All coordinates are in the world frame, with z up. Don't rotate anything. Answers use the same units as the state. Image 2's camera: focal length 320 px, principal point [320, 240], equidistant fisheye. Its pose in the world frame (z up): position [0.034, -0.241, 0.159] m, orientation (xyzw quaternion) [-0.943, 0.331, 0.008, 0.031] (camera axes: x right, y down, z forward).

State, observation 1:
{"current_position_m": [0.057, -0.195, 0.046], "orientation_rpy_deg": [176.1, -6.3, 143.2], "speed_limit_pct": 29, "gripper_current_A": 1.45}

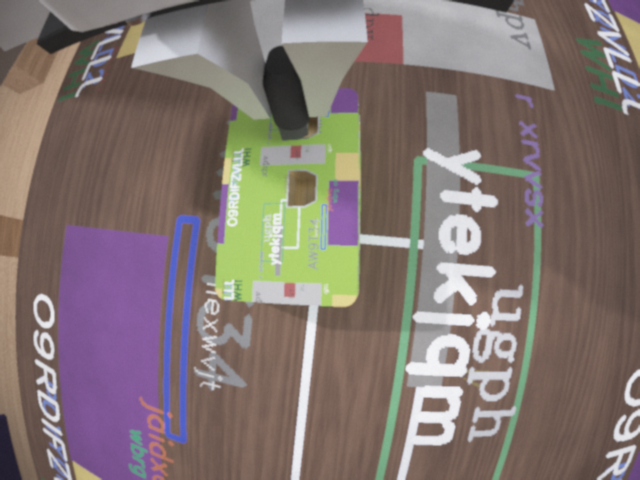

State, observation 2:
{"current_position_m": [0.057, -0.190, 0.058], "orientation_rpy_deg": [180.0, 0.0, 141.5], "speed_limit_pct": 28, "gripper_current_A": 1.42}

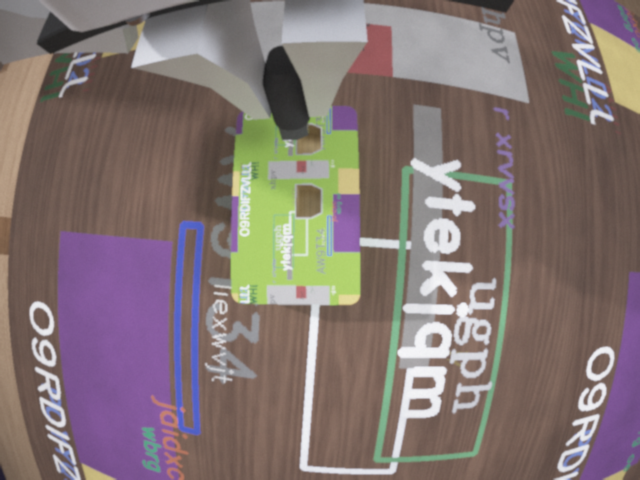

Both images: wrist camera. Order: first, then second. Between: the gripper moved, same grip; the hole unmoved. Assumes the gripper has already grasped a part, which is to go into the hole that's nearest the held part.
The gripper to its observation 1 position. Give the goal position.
[0.057, -0.195, 0.046]

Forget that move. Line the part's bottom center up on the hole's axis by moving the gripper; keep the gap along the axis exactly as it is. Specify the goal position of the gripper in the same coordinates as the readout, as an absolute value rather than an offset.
[0.060, -0.193, 0.058]
